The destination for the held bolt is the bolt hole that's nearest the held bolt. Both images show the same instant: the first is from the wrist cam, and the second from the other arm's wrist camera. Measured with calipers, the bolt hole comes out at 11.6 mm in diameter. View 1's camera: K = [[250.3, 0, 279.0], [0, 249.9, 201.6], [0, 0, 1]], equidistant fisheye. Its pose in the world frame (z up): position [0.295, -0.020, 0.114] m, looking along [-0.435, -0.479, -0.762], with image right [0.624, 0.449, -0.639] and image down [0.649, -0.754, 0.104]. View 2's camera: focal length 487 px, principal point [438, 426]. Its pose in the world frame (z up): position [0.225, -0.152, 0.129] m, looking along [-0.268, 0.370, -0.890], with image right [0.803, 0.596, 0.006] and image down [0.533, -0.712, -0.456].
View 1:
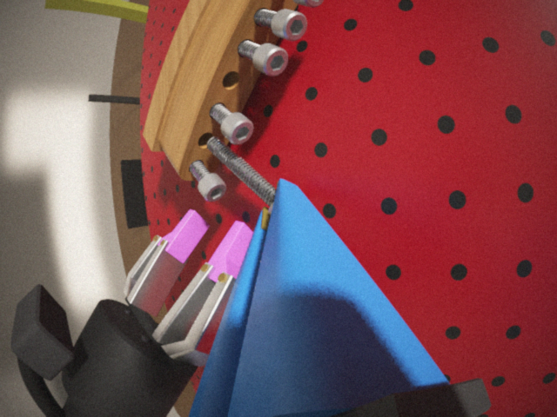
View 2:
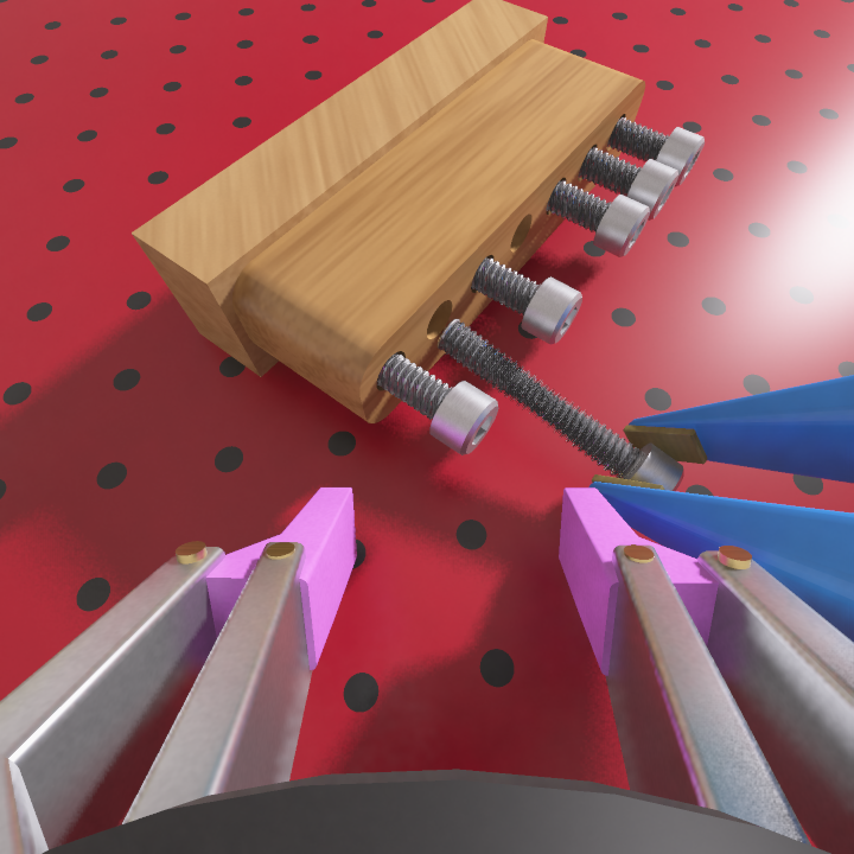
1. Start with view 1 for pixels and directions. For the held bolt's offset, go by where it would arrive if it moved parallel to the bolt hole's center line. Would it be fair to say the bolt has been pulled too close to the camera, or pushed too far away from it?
pushed
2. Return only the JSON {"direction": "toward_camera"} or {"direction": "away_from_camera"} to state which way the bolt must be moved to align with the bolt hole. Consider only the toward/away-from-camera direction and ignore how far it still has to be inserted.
{"direction": "toward_camera"}
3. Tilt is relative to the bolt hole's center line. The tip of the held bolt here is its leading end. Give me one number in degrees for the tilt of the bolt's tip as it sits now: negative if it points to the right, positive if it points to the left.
+4°
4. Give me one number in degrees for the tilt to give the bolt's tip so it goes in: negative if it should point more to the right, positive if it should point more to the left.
-4°
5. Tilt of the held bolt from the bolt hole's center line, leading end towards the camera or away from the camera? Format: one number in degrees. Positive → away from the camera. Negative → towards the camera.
-7
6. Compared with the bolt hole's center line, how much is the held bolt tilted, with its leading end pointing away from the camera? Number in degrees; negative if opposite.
-7
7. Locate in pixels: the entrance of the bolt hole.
[206, 140]
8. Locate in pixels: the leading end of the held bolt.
[212, 142]
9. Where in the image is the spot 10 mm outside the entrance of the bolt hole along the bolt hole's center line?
[213, 148]
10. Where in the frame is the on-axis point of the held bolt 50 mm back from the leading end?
[266, 191]
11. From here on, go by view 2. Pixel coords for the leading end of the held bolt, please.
[447, 333]
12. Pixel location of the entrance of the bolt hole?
[439, 319]
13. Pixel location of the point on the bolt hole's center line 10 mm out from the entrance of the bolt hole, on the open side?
[470, 337]
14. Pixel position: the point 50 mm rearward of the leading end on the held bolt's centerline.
[599, 443]
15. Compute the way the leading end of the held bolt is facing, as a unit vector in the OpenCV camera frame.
[-0.79, -0.60, 0.15]
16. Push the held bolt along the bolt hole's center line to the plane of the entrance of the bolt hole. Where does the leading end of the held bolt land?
[439, 328]
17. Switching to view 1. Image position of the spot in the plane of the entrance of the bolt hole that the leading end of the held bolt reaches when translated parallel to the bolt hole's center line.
[210, 140]
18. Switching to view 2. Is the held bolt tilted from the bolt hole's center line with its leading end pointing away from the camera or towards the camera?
Towards
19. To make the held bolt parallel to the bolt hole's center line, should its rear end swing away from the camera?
No
